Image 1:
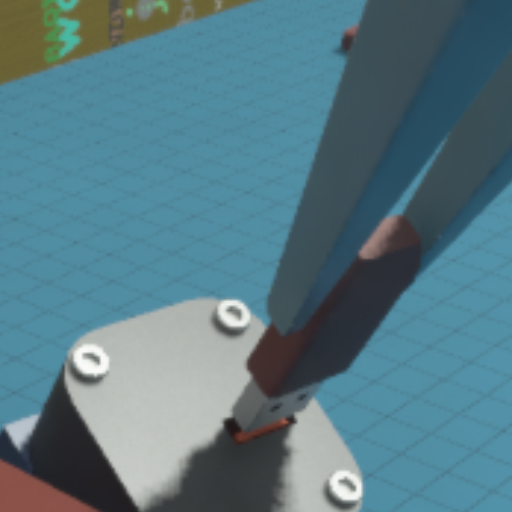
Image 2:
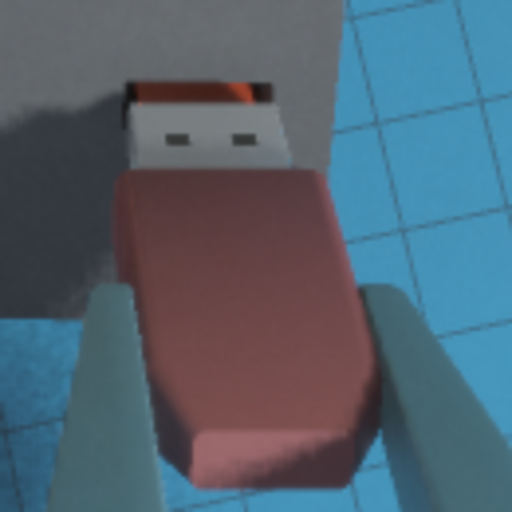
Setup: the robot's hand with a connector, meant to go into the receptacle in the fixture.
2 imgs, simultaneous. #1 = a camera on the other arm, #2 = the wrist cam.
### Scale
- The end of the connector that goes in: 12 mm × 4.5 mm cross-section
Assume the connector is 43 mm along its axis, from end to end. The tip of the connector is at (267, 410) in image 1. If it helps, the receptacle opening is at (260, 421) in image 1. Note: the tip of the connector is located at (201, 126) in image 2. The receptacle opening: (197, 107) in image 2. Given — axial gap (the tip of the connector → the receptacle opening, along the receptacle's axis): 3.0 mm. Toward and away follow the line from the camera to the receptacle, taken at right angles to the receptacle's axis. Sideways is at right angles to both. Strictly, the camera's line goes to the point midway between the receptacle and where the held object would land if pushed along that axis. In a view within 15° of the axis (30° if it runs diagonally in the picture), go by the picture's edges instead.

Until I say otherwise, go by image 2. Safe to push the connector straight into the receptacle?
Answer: Yes. It's lined up and straight, so guide it straight in.

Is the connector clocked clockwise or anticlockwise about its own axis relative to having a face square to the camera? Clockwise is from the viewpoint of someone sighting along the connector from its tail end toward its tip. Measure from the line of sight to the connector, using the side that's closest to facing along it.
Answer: Clockwise

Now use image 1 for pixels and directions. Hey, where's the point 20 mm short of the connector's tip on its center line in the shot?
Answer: (317, 336)

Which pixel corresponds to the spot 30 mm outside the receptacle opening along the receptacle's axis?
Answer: (336, 307)

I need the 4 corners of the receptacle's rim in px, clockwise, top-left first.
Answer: (220, 420), (282, 397), (298, 422), (236, 445)

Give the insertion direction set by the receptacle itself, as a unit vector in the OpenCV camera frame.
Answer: [-0.37, 0.45, 0.81]

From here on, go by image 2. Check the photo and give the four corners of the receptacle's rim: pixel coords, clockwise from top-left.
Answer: (124, 79), (274, 82), (270, 133), (121, 131)

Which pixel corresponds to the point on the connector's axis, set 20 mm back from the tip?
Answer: (231, 265)

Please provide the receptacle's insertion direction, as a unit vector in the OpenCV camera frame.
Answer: [0.00, -0.37, 0.93]

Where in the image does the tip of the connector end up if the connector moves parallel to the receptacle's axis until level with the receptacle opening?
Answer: (197, 107)

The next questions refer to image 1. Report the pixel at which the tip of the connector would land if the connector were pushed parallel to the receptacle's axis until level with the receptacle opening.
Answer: (260, 421)

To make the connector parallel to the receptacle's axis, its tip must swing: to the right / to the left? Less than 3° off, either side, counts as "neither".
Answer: neither
